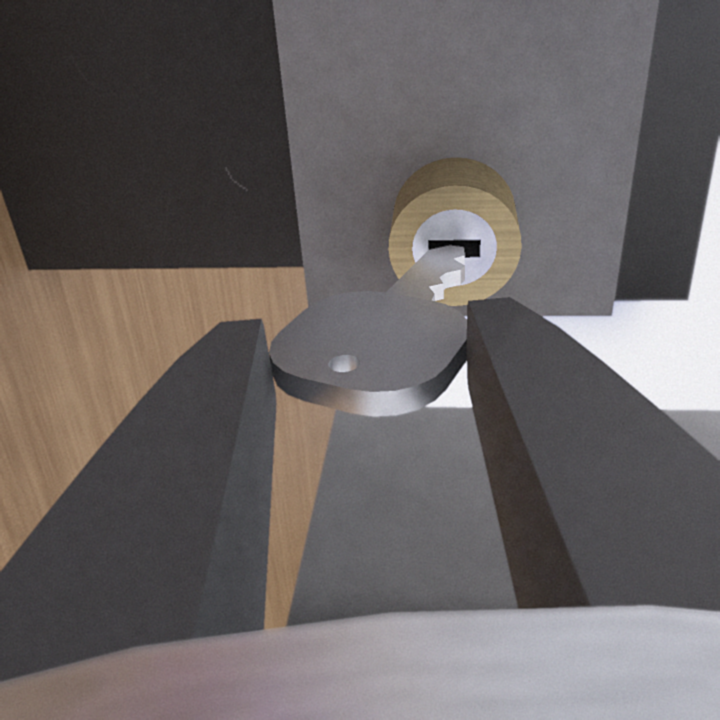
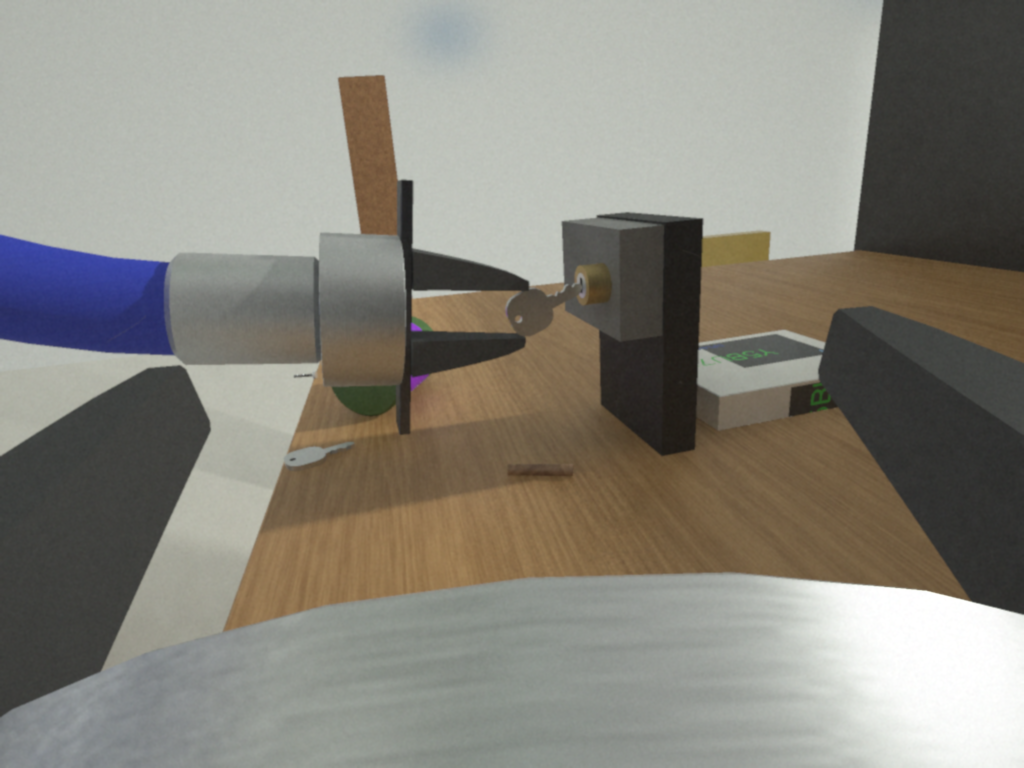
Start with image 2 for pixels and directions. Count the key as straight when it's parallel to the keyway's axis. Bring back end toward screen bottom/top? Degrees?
Toward screen top, 21°

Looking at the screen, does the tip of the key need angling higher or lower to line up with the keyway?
Lower

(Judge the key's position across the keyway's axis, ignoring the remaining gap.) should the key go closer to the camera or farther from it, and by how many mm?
farther from the camera, 0.7 mm

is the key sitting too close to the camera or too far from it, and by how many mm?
too close to the camera, 0.7 mm

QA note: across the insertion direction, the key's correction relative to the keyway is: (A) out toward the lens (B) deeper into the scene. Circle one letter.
B

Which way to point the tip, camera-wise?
Away from the camera.

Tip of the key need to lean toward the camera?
No
